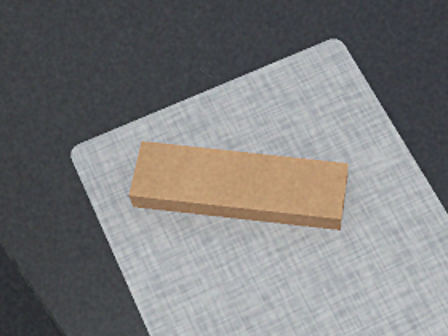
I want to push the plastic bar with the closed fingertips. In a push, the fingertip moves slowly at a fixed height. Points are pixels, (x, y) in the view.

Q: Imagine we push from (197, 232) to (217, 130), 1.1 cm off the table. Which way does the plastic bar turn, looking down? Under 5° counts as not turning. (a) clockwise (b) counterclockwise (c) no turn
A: a

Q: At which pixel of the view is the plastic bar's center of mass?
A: (240, 185)

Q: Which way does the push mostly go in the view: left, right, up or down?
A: up
